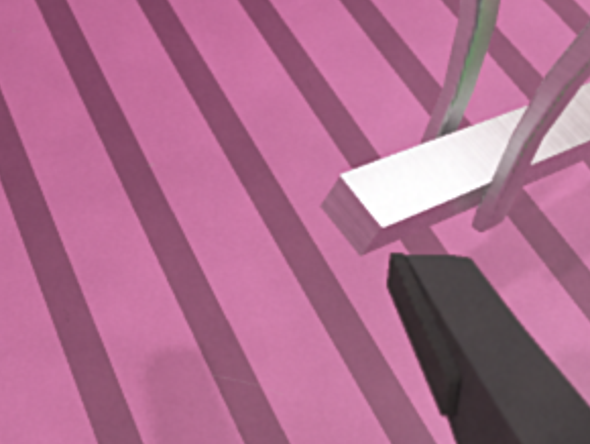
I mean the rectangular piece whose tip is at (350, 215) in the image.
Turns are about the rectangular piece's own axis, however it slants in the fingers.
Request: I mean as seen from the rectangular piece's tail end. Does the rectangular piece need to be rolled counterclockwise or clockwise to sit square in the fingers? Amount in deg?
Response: clockwise, 14°
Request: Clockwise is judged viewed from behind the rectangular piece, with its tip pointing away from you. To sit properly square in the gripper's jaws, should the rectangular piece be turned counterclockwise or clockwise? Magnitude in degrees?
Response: clockwise, 14°
